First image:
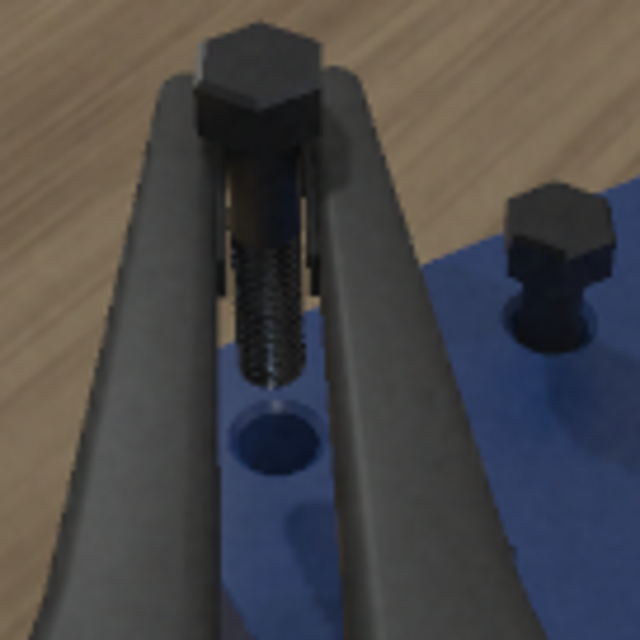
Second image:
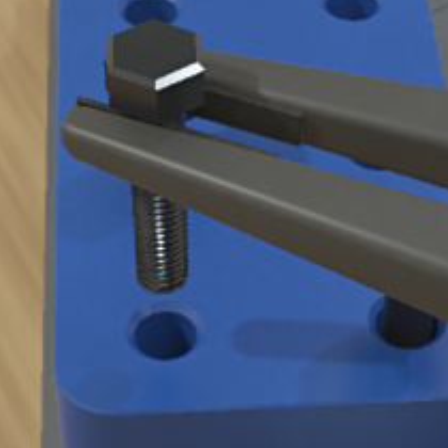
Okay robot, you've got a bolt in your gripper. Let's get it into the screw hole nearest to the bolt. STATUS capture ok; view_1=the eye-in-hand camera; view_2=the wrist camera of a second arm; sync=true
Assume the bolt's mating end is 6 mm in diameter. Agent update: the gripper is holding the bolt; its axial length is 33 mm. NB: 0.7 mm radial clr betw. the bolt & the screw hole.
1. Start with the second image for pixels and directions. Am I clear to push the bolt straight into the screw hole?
Yes. It's lined up and straight, so slide it straight in.
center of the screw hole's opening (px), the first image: [277, 437]
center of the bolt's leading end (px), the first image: [271, 364]
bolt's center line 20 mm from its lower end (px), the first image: [264, 189]
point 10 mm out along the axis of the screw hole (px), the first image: [274, 360]
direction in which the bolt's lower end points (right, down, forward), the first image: [0.04, 0.76, 0.65]
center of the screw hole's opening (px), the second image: [165, 330]
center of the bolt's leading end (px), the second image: [162, 276]
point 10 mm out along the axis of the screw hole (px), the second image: [163, 271]
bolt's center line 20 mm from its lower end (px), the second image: [157, 144]
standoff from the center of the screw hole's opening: 10 mm
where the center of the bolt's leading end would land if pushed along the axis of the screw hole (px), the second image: [164, 332]
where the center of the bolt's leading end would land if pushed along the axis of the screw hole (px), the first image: [274, 437]
